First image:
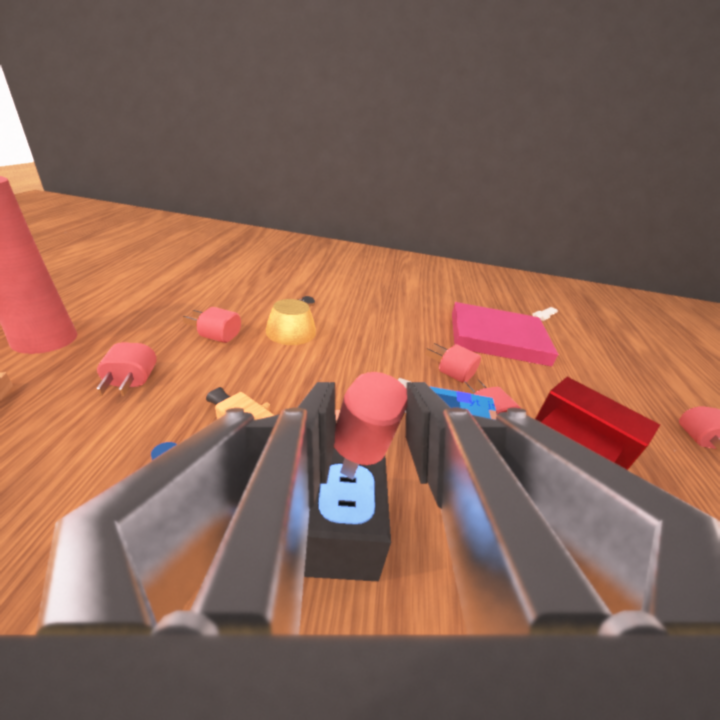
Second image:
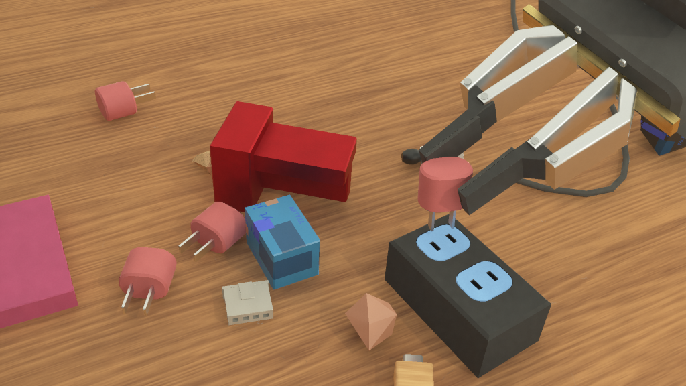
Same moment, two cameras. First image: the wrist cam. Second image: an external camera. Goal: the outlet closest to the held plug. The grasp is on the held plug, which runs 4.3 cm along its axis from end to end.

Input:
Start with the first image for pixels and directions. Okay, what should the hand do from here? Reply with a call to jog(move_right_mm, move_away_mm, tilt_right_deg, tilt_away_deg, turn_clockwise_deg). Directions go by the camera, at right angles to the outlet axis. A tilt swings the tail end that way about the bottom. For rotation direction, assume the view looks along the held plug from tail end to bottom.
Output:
jog(-0.3, -3.7, -7, 1, -23)
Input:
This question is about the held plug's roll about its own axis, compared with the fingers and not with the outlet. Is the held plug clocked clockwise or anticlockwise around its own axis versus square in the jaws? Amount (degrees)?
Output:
clockwise, 23°
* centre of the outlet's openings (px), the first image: [347, 491]
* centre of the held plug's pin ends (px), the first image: [352, 465]
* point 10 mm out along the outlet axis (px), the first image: [349, 477]
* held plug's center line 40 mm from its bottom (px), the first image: [377, 399]
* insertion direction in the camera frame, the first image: [-0.12, 0.80, 0.58]
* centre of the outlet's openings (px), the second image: [443, 242]
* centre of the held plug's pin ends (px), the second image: [441, 227]
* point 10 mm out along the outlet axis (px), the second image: [445, 230]
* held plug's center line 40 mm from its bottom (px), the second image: [446, 170]
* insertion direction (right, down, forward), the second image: [-0.05, 0.75, 0.66]
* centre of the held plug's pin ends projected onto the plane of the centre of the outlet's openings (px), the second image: [437, 243]
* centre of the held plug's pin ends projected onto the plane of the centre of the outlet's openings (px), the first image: [349, 484]
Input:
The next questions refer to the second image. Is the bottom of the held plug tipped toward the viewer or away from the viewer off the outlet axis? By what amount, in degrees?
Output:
toward, 6°
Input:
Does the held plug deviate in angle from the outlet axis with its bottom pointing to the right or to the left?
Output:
right
